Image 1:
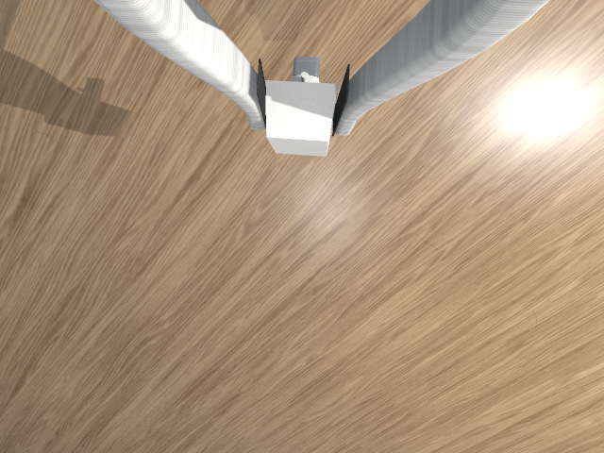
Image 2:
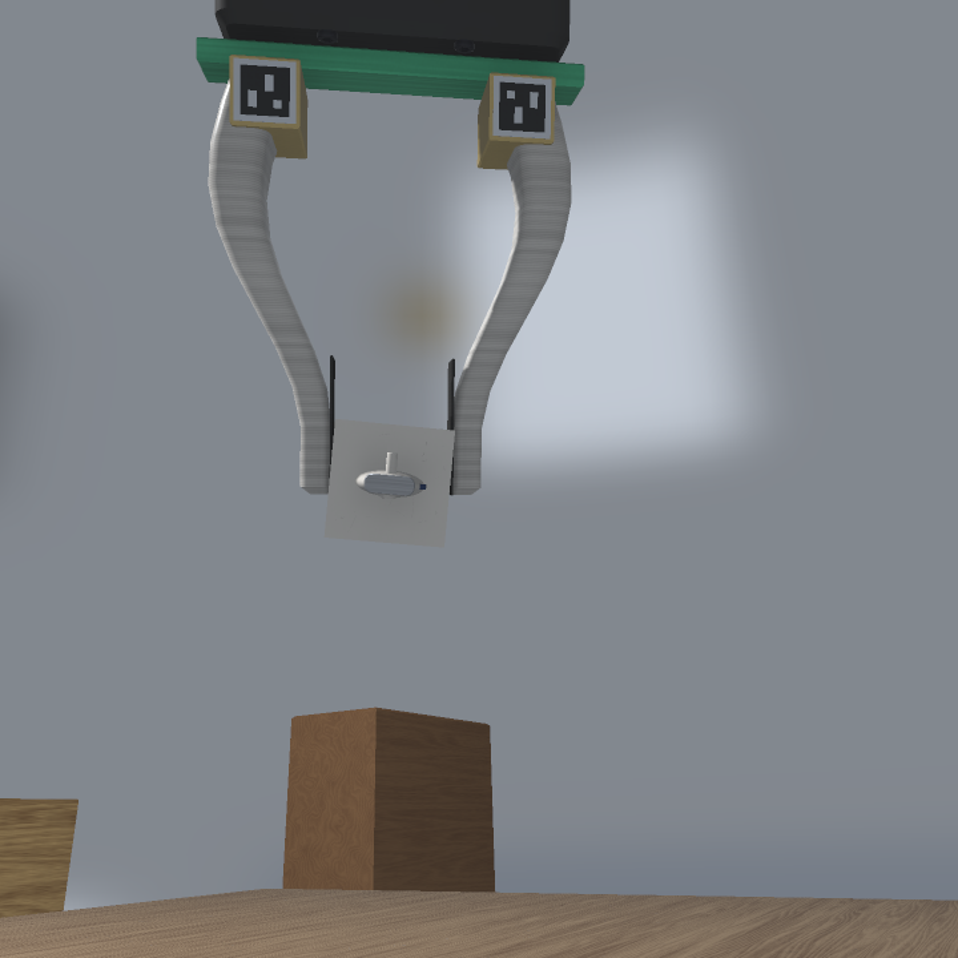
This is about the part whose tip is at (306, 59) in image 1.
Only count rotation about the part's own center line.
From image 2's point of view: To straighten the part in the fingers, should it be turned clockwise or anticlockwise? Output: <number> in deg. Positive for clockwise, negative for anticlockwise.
-5

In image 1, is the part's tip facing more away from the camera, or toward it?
Away

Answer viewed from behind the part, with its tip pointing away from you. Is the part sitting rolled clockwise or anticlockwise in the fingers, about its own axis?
Anticlockwise

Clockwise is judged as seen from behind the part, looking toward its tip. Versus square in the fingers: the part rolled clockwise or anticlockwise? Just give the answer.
Anticlockwise
